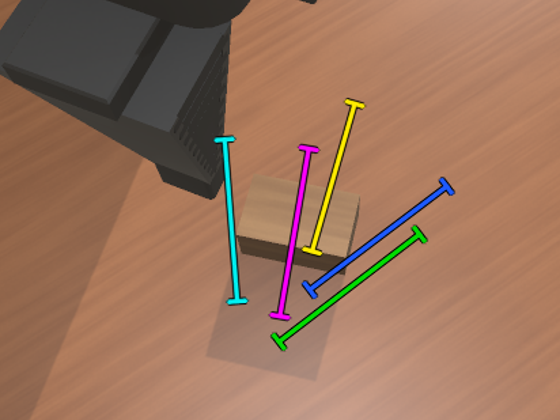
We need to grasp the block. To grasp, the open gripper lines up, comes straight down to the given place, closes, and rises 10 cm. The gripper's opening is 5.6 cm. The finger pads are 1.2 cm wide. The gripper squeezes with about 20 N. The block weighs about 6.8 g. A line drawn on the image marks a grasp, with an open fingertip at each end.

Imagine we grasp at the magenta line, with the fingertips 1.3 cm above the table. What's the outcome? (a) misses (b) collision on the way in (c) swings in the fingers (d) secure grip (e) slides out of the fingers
d
